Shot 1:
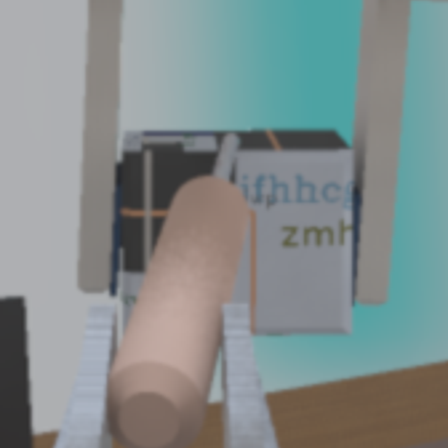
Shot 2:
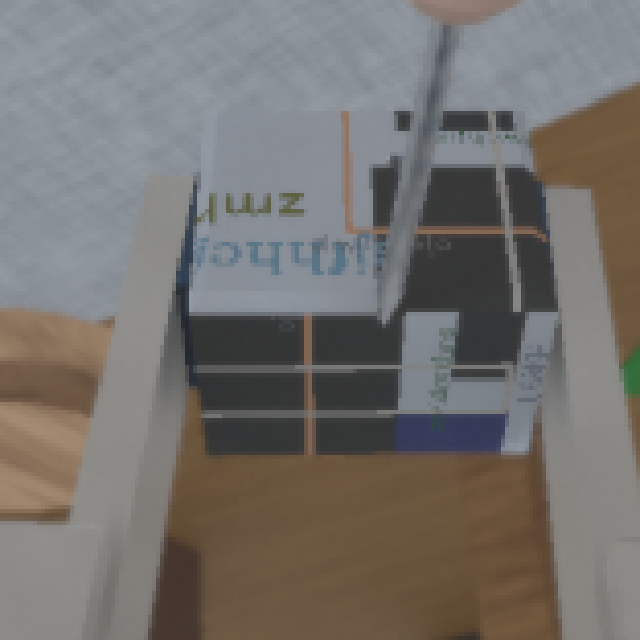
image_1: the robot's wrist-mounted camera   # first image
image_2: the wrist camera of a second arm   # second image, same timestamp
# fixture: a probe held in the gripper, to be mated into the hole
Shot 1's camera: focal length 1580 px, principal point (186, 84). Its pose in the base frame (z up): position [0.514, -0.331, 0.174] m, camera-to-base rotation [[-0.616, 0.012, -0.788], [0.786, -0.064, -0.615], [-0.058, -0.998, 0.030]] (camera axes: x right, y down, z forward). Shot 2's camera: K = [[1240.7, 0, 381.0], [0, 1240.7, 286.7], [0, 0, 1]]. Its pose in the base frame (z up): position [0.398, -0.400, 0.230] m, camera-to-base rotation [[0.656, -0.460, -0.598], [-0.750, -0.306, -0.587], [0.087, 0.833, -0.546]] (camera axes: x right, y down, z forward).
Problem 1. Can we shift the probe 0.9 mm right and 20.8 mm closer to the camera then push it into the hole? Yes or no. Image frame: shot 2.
No. That move goes the wrong way. Swing the probe's rear end 6.8 degrees left and 10.9 degrees closer to the camera, pivoting on its leading end. Shift the probe 0.9 mm right and 20.8 mm farther from the camera. Then slide it straight in.
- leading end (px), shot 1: (233, 133)
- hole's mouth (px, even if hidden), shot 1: (214, 276)
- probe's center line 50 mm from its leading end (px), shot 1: (194, 268)
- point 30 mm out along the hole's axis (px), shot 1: (223, 328)
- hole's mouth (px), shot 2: (401, 162)
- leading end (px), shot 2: (382, 324)
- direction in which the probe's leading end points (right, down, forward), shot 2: [-0.16, 0.77, 0.62]
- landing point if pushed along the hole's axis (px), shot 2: (382, 325)
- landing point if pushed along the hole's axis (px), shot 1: (233, 133)
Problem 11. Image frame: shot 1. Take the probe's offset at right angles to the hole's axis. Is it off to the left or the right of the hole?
right
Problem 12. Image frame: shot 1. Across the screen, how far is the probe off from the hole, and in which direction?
2.6 mm to the right
